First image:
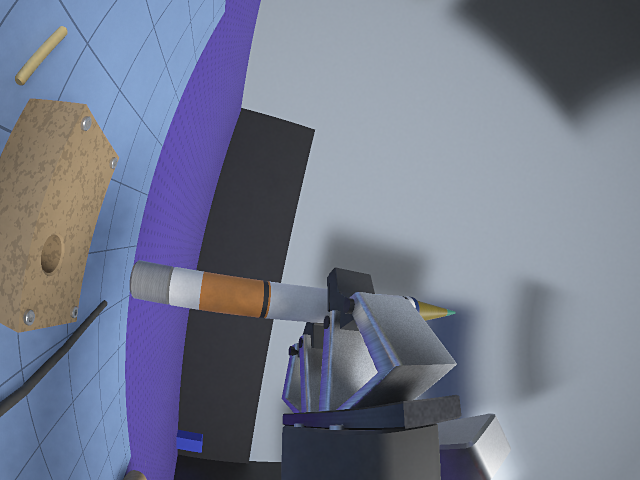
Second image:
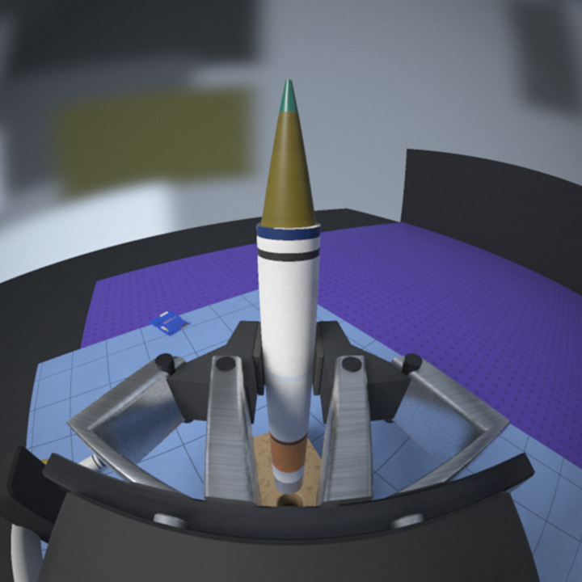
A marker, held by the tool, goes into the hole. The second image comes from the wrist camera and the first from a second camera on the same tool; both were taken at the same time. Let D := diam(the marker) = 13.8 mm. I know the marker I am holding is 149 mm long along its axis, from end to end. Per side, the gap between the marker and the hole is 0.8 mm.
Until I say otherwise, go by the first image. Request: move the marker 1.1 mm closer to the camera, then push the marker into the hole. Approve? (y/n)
No. That move goes the wrong way. Swing the marker's back end 4° down in the image, pivoting on its leading end. Move the marker 1.1 mm farther from the camera. Then guide it straight in.
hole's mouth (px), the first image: (53, 254)
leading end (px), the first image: (134, 278)
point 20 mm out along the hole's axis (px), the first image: (91, 267)
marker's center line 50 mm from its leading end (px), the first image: (267, 299)
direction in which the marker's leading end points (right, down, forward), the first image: [-0.93, -0.17, -0.34]
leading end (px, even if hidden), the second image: (288, 482)
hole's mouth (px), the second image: (290, 502)
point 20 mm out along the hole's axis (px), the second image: (290, 493)
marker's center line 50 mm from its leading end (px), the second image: (288, 425)
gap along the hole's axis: 39.2 mm
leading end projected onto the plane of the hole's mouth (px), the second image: (288, 502)
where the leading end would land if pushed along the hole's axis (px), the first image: (52, 252)
